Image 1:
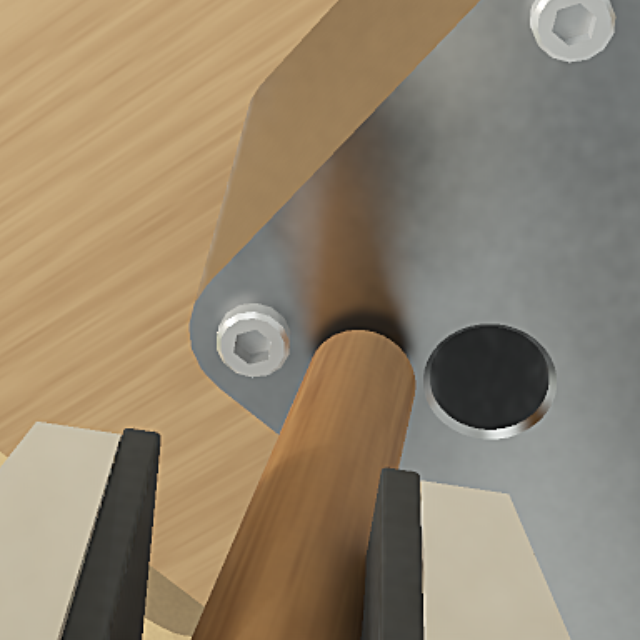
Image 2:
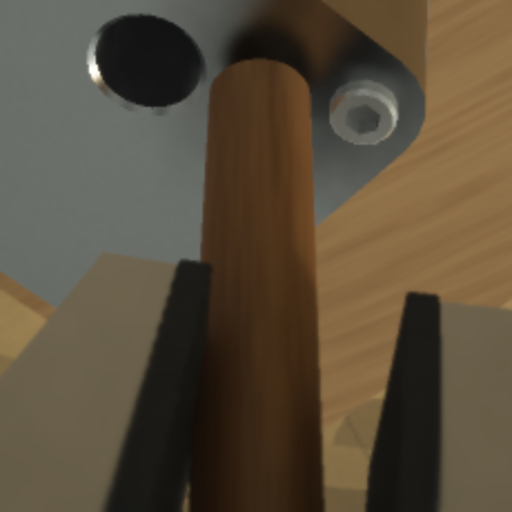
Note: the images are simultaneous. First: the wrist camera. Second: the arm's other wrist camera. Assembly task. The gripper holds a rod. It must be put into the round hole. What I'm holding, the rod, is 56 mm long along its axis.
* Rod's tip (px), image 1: [361, 381]
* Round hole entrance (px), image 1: [489, 382]
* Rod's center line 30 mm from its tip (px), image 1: [287, 610]
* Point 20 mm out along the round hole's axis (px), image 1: [515, 560]
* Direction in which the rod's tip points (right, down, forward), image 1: [0.22, -0.15, 0.97]
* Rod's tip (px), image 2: [259, 96]
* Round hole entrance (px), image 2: [146, 66]
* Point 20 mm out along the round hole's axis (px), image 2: [85, 221]
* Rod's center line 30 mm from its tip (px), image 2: [256, 417]
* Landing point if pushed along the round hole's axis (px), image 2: [263, 81]
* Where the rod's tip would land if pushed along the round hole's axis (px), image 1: [362, 365]
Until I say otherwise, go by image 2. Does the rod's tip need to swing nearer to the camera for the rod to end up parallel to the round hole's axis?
No
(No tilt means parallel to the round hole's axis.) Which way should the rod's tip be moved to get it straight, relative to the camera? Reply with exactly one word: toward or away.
away
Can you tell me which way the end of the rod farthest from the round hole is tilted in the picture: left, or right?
Right
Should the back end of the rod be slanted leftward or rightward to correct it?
It should be slanted leftward.
